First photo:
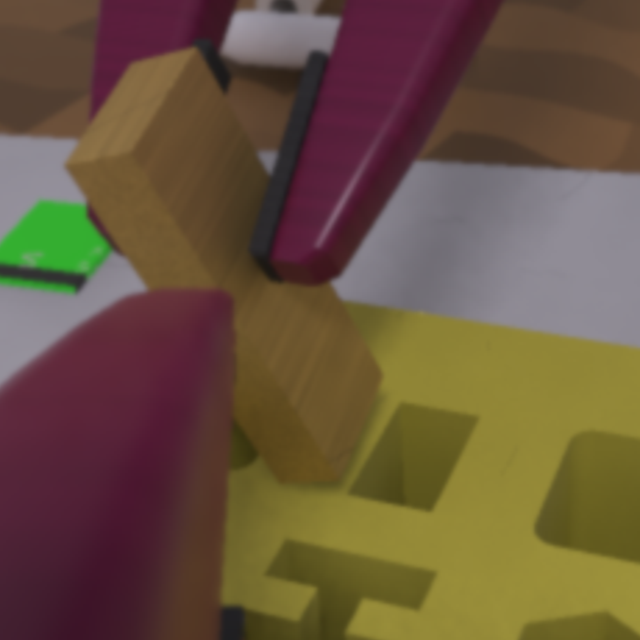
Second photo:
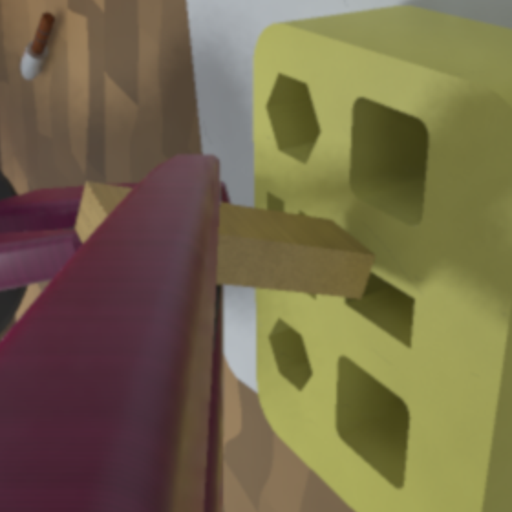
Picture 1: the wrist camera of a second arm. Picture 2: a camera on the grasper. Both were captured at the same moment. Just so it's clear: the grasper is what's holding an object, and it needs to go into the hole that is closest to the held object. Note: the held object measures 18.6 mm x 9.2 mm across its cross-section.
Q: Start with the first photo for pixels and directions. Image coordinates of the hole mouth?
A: [415, 454]
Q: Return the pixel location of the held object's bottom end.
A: [333, 429]
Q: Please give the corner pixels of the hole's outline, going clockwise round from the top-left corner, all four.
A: [400, 401], [480, 416], [431, 512], [346, 494]
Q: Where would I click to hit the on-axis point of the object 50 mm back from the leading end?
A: [141, 121]
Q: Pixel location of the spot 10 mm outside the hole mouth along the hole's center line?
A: [413, 394]
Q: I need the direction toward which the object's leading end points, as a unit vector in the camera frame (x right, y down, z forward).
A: [0.42, 0.66, 0.62]
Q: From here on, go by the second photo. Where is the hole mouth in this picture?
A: [377, 301]
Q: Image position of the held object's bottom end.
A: [346, 257]
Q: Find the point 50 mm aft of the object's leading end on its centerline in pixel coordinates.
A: [103, 225]
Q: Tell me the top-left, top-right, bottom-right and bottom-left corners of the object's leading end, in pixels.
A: [332, 219], [376, 255], [361, 299], [319, 259]
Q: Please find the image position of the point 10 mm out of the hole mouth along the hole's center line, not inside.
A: [339, 315]
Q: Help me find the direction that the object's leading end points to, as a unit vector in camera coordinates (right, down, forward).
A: [0.88, 0.13, 0.46]
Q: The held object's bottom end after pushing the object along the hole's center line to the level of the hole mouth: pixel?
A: [366, 250]
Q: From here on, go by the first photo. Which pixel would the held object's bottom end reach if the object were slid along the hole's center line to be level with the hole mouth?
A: [335, 460]
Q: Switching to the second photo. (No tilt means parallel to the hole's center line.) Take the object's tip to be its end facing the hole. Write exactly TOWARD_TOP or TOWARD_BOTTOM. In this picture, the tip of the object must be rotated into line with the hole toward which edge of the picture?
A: TOWARD_TOP
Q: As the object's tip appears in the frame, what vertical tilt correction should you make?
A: Tip tilted up
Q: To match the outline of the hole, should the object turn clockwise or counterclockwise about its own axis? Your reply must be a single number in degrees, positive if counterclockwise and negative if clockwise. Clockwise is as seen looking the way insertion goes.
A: 0
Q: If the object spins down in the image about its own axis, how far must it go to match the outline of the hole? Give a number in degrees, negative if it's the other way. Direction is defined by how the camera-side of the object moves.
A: 0
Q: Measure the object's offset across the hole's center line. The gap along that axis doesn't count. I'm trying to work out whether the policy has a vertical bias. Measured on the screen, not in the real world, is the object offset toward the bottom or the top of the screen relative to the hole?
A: Top
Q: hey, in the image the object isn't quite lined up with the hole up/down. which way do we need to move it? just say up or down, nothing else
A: down
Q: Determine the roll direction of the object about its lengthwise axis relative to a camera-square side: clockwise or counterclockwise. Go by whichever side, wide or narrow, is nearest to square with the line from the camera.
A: clockwise
